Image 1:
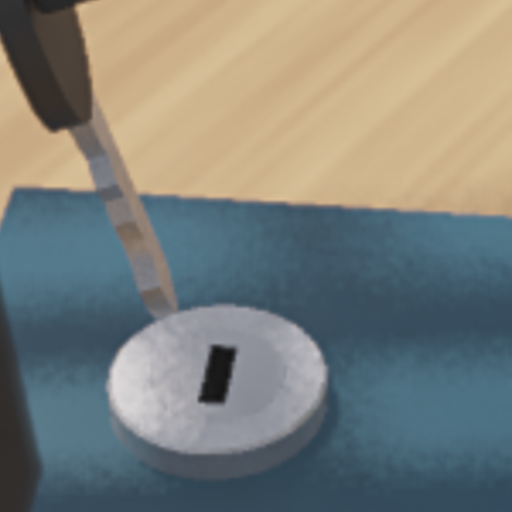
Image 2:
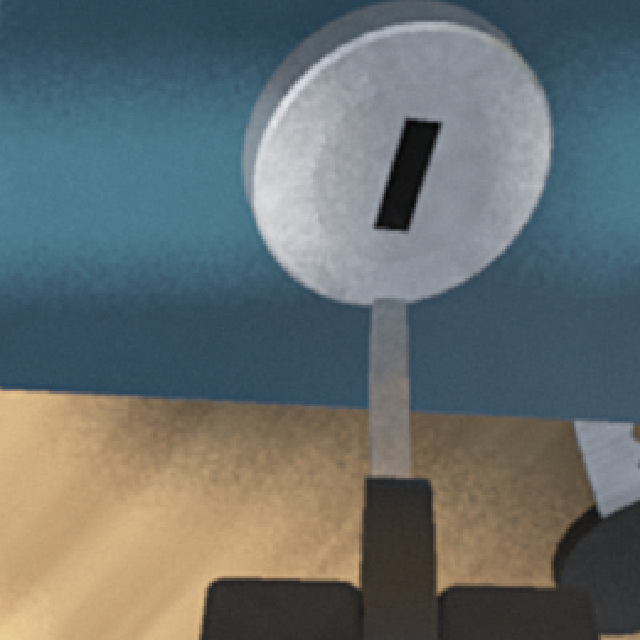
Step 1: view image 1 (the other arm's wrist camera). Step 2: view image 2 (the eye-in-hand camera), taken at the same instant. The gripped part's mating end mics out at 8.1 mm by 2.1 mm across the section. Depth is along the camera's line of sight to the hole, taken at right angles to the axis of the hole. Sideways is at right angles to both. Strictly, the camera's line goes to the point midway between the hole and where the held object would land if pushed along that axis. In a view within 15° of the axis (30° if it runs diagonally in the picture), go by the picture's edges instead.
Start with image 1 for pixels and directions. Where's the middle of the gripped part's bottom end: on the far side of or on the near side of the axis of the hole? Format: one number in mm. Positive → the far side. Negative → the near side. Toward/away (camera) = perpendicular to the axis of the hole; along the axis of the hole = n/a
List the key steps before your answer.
Image 1: tip at x=166, y=308, hole at x=218, y=374
Image 2: tip at x=386, y=328, hole at x=406, y=176
Let g be the gap along the axis, d the offset away from image 1's camera, and s the offset to the right in image 1
s ≈ -4.8 mm
In image 1 it looks 6.7 mm out along the axis: 0.73 g + 0.68 d + 0.01 s = 6.7
In image 2 it looks 7.8 mm out along the axis: 0.56 g - 0.71 d + 0.43 s = 7.8
Solving: g = 12.8 mm, d = -3.8 mm
Answer: -3.8

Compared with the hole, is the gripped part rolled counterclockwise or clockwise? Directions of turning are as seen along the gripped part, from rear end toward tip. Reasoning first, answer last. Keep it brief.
Across its tip, its midline runs from x=156, y=312 to x=176, y=305
Matched to the hole, that would run from x=156, y=310 to x=176, y=307
So it's rolled about 13° counterclockwise
Answer: Counterclockwise

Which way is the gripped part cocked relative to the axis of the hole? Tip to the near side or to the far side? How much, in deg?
3 degrees to the near side

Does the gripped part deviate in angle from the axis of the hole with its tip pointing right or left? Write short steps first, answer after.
Tip at x=166, y=308
30 mm back along its center line: x=59, y=62
If it were straight, that would be at x=152, y=57
The difference has a component of 93.2 px left
At about 11.31 px/mm, that's 93.2 / 11.31 = 8.2 mm
Its rear end leans asin(8.2 / 30) = 16° that way, so its tip points right
Answer: Right

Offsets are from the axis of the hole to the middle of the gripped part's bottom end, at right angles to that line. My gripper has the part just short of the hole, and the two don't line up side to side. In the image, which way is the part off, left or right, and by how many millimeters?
Left, 4.8 mm
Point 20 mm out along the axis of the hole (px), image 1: x=211, y=224
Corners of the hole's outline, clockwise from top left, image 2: x=405, y=116, x=442, y=121, x=408, y=232, x=372, y=228
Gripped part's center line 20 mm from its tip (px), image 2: x=387, y=511
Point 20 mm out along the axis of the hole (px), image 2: x=496, y=334
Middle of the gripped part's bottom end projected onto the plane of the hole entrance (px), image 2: x=339, y=229
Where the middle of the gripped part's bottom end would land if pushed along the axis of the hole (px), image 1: x=172, y=403

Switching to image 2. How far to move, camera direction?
1.1 mm toward the camera.

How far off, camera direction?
1.1 mm too far from the camera.
